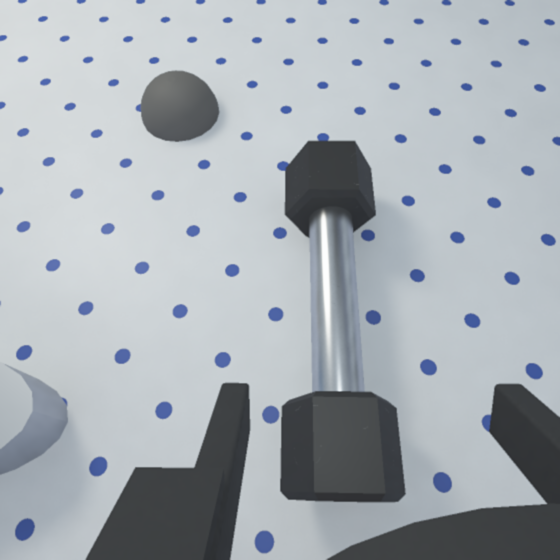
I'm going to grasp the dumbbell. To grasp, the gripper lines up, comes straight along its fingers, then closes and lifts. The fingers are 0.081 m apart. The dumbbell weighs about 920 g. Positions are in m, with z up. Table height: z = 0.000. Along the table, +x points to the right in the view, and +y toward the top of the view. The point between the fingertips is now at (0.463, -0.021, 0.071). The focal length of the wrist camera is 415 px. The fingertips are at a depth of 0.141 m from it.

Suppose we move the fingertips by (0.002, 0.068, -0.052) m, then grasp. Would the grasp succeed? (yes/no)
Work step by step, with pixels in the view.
Open fingertips: (266, 292) and (420, 292)
Their height above the table: 0.019 m
Way in: clear.
The fingers overlap it by 0.028 m from their tips.
Width at the pads: 0.023 m
Once gripped, the pads press on it head-on.
Weight: about 920 g
Center of mass: (334, 300)
The pads can hold that.
Answer: yes
